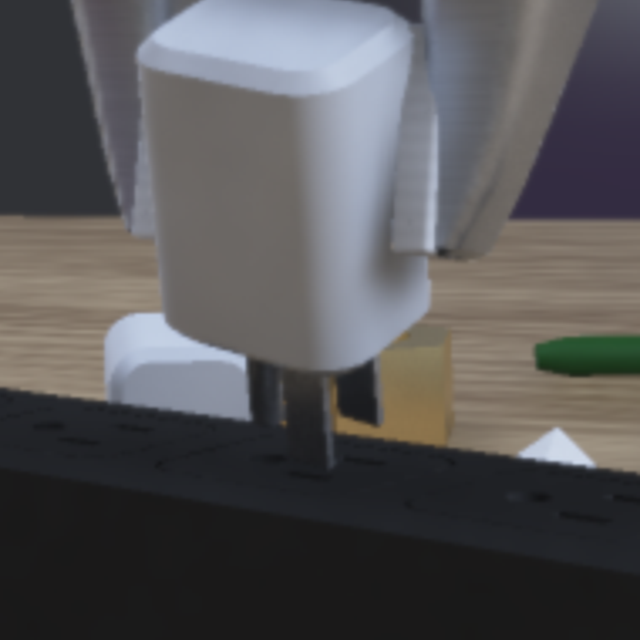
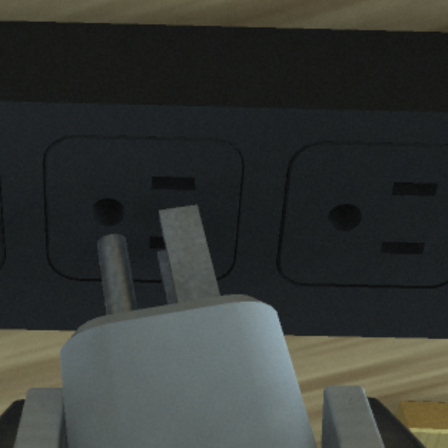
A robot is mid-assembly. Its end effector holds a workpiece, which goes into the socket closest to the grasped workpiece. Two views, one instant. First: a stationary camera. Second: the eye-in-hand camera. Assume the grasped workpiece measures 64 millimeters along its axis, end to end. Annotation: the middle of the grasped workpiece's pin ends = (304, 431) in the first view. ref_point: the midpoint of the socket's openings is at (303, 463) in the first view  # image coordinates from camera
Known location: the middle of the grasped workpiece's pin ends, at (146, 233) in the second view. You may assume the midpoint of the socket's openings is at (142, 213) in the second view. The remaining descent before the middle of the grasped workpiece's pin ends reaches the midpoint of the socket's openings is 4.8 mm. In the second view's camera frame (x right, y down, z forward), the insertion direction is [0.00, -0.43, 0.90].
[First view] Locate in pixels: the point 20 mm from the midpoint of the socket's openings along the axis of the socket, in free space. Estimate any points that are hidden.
(297, 325)
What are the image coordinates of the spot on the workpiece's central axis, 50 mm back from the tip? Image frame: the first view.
(279, 117)
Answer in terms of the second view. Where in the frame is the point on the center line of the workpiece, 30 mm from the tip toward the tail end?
(182, 422)
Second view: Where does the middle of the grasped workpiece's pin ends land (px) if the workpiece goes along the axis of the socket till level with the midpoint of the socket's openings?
(146, 215)
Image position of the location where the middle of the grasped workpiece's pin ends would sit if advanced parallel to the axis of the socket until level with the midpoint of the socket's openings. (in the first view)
(305, 464)
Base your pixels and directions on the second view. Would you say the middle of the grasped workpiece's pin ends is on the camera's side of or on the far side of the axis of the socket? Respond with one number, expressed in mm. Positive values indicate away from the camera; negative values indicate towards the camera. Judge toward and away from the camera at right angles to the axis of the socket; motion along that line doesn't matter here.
0
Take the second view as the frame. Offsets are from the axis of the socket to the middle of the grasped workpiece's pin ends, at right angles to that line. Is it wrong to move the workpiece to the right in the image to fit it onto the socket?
Yes
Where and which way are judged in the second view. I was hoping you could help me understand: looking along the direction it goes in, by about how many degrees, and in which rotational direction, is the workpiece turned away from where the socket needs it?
2° counterclockwise
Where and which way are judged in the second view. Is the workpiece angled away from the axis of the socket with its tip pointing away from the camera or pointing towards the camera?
Towards
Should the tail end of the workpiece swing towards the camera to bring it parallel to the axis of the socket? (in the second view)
Yes
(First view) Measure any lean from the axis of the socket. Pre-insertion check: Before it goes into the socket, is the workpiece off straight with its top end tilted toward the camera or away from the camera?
Its top end is tilted 21° toward the camera.
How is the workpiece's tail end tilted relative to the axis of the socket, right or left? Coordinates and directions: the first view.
Left
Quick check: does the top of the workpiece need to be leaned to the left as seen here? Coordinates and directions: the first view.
No.
